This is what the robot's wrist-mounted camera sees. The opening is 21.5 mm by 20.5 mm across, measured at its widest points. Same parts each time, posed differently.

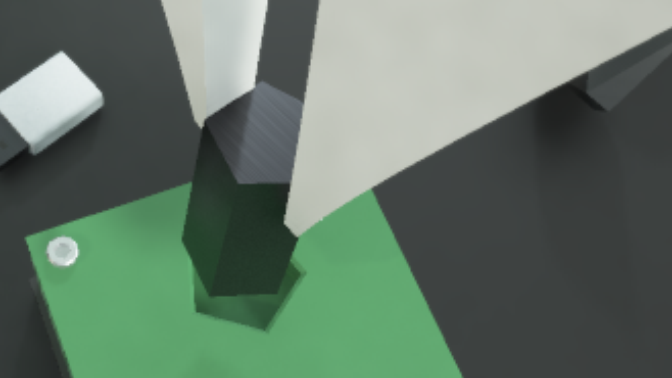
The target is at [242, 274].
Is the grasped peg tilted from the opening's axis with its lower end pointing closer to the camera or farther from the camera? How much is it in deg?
closer, 10 degrees
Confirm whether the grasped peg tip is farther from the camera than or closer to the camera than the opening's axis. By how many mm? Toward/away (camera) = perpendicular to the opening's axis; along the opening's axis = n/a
closer, 1.3 mm
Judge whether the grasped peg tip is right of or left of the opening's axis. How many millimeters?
left, 1.8 mm
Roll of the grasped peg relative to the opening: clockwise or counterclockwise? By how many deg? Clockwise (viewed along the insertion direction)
counterclockwise, 20 degrees
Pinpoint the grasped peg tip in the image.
[237, 253]
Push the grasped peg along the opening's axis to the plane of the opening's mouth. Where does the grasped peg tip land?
[230, 278]
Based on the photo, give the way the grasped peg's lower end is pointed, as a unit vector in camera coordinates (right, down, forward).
[-0.11, 0.52, 0.85]
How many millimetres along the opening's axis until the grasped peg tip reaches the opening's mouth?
13.3 mm

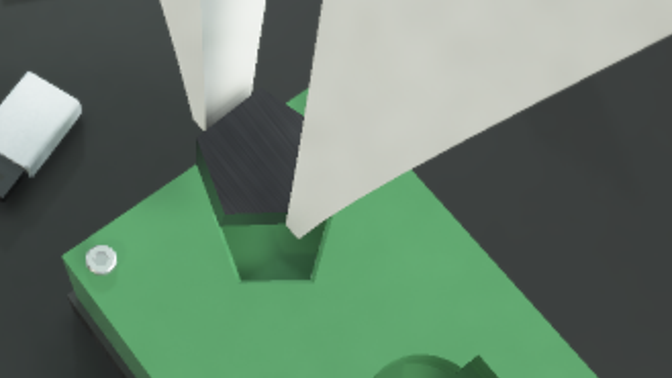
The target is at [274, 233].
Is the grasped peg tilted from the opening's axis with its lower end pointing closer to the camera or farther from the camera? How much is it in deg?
farther, 18 degrees
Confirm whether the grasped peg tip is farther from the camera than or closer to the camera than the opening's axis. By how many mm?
farther, 2.7 mm
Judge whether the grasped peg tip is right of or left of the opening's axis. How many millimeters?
left, 6.1 mm
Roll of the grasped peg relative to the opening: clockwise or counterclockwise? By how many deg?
counterclockwise, 1 degree
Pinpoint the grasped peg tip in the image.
[250, 179]
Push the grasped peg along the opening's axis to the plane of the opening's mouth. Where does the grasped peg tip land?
[245, 215]
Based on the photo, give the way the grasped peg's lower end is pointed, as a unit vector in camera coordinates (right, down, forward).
[-0.01, 0.06, 1.00]
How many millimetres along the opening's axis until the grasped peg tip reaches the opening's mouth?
17.8 mm

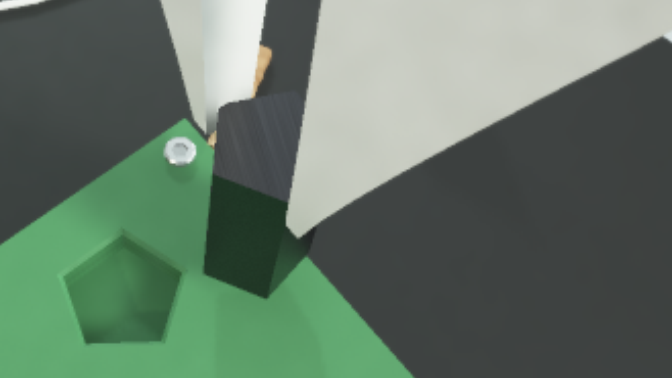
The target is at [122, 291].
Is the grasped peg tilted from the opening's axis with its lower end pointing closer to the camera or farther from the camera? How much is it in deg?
closer, 4 degrees
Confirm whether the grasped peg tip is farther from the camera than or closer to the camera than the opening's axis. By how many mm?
farther, 6.0 mm
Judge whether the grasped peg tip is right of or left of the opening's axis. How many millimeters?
right, 22.8 mm
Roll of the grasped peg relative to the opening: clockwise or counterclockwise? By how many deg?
clockwise, 25 degrees
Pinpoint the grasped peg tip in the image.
[251, 247]
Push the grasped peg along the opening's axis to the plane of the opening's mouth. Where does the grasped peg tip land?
[249, 260]
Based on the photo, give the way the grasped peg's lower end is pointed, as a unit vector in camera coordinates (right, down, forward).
[-0.04, 0.46, 0.89]
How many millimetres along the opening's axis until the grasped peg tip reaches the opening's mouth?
6.7 mm

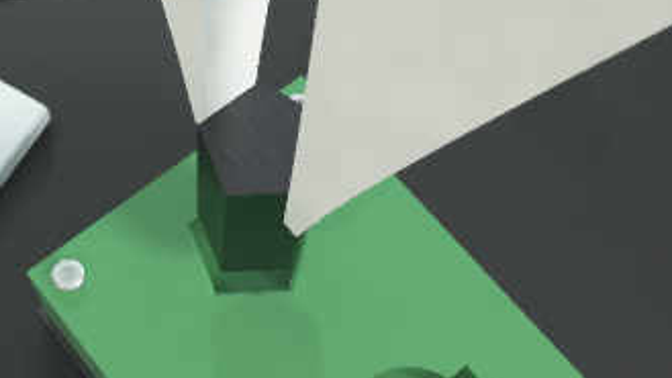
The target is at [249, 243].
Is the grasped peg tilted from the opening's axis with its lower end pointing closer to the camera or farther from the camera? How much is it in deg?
0 degrees
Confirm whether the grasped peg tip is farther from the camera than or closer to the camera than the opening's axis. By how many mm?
0.0 mm
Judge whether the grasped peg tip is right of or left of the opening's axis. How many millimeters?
0.0 mm
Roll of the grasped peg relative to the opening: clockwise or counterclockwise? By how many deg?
0 degrees
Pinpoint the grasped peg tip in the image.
[251, 227]
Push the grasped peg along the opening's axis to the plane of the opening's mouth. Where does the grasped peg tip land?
[249, 243]
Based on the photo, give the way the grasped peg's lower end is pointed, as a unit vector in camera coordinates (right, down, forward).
[-0.01, 0.36, 0.93]
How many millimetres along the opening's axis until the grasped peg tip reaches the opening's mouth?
8.5 mm

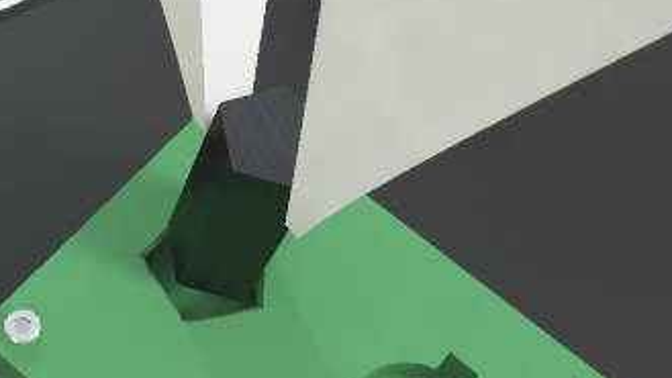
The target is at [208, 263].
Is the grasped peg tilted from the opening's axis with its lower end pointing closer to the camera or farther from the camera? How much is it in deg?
closer, 8 degrees
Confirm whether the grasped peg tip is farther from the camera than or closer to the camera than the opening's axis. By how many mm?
farther, 1.7 mm
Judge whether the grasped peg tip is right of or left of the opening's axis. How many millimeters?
right, 1.0 mm
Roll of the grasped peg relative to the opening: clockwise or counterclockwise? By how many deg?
clockwise, 25 degrees
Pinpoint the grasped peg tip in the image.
[217, 253]
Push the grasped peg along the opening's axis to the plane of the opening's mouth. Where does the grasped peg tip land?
[216, 256]
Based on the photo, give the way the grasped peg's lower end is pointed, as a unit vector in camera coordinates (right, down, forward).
[-0.24, 0.51, 0.82]
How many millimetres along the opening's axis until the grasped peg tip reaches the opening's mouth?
1.6 mm

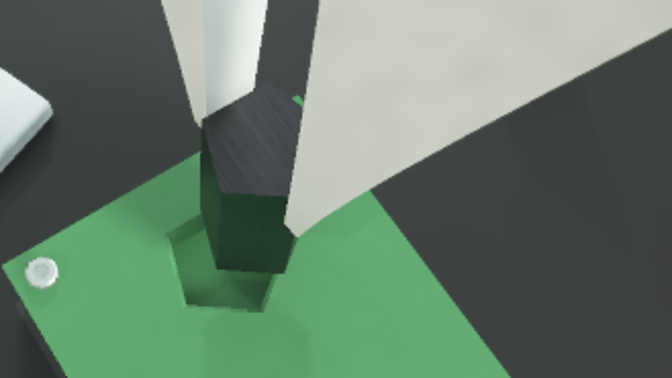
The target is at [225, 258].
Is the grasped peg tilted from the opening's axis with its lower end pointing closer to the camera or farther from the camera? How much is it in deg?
0 degrees
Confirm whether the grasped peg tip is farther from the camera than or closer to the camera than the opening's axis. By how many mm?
farther, 3.1 mm
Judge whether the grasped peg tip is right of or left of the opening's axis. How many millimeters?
right, 4.2 mm
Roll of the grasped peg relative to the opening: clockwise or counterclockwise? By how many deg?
0 degrees
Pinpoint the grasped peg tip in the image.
[252, 228]
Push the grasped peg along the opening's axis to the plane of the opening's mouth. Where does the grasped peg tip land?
[250, 245]
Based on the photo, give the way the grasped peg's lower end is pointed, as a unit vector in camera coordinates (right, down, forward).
[-0.01, 0.36, 0.93]
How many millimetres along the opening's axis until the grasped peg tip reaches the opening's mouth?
9.0 mm

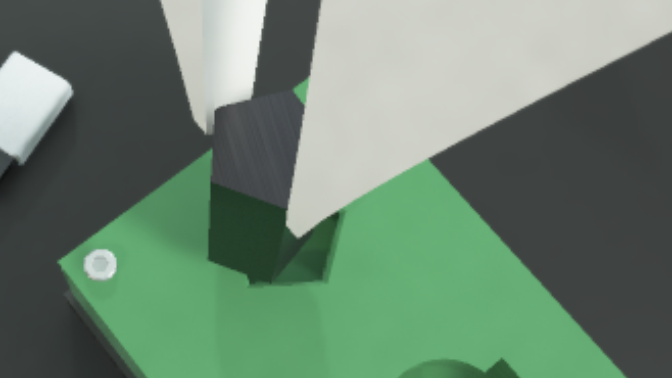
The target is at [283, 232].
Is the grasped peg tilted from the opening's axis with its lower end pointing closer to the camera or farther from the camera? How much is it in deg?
closer, 3 degrees
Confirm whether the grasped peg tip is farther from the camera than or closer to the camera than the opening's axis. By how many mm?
closer, 2.9 mm
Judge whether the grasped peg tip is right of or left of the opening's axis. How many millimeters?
left, 4.9 mm
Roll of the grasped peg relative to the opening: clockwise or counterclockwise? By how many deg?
clockwise, 24 degrees
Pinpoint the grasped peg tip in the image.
[255, 231]
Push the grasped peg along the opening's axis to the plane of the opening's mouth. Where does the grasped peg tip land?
[253, 239]
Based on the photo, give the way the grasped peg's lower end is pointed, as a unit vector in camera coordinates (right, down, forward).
[-0.01, 0.36, 0.93]
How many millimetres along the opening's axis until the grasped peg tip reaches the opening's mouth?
5.3 mm

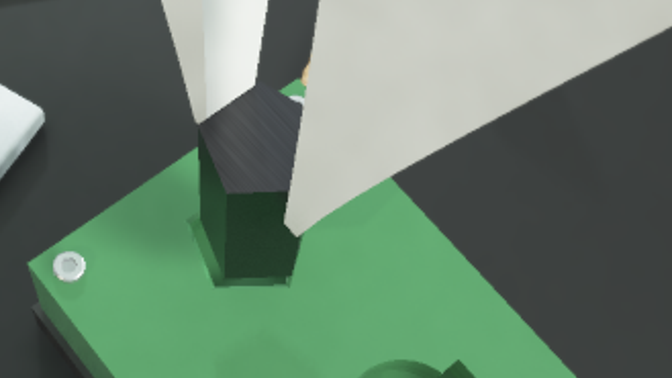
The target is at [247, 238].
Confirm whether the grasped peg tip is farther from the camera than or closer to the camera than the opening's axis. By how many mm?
closer, 3.6 mm
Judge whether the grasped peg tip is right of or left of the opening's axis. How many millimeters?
right, 1.2 mm
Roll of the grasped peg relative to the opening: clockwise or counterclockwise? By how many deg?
0 degrees
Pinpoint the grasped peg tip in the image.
[255, 234]
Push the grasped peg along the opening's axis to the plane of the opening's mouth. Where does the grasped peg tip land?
[249, 257]
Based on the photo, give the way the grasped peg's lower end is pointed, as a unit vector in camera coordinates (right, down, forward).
[0.01, 0.40, 0.91]
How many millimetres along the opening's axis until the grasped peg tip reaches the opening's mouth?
11.6 mm
